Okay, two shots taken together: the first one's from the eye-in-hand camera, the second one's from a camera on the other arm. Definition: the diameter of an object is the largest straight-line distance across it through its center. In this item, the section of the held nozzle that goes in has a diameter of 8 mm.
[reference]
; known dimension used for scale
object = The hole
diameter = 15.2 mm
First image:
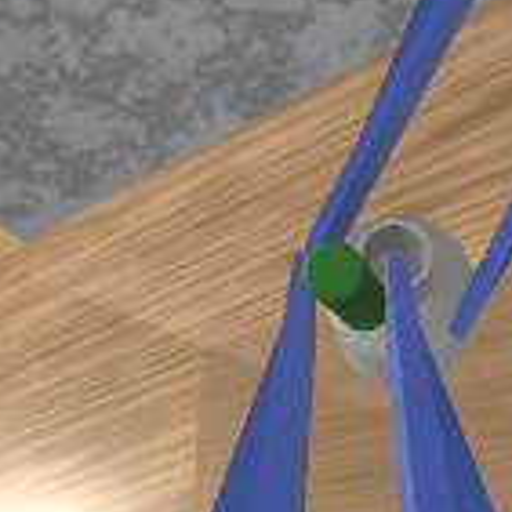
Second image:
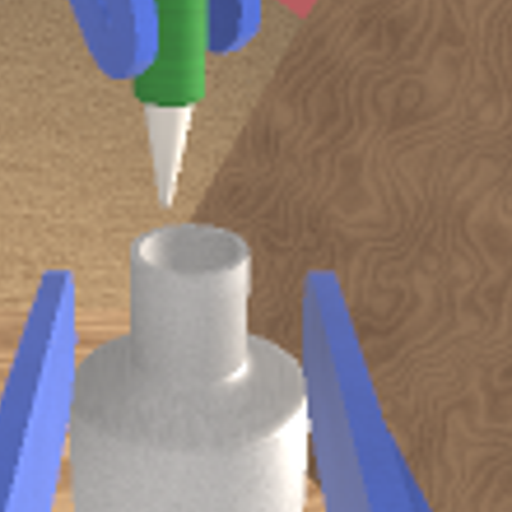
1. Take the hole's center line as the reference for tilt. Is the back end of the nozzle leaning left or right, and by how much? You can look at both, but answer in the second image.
Right, 2°
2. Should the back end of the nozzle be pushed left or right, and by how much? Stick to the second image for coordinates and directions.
Left, 2°
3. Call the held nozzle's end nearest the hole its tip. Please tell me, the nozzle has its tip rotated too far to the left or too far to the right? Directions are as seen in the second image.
Too far to the left.
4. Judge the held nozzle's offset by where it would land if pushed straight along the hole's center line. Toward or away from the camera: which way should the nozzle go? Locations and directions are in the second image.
Toward the camera
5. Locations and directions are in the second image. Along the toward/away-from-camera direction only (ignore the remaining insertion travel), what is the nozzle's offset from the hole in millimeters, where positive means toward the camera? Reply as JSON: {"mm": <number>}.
{"mm": -16}
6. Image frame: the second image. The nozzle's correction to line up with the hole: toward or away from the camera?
Toward
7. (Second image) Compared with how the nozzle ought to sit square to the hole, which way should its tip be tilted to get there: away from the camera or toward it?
Away from the camera
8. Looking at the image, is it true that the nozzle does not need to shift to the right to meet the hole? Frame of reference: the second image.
No
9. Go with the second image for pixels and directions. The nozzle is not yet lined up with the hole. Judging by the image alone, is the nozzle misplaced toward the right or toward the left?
Toward the left
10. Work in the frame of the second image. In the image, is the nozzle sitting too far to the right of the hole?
No
